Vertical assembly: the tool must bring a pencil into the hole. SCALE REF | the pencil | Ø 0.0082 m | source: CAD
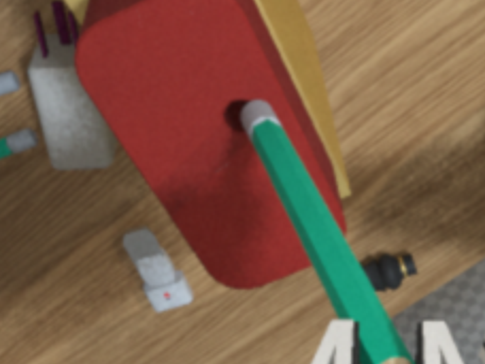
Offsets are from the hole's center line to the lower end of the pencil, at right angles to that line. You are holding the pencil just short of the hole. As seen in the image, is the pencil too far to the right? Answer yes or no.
Yes
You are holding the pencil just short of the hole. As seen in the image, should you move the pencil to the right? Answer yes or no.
No
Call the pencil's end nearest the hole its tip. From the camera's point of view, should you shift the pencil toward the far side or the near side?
The far side
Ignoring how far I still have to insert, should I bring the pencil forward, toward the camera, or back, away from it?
I should bring it back.
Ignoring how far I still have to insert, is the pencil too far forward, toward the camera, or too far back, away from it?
It's too far forward.
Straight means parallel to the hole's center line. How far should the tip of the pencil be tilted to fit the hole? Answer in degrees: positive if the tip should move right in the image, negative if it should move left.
+10°
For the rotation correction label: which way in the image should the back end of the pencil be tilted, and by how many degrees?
Left, 10°
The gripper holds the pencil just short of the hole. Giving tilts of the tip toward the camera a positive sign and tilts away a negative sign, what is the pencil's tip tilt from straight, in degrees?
-2°
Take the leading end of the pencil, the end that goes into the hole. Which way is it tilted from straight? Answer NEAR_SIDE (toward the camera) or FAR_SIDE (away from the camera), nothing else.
FAR_SIDE
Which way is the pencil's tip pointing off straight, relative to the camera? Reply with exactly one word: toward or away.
away
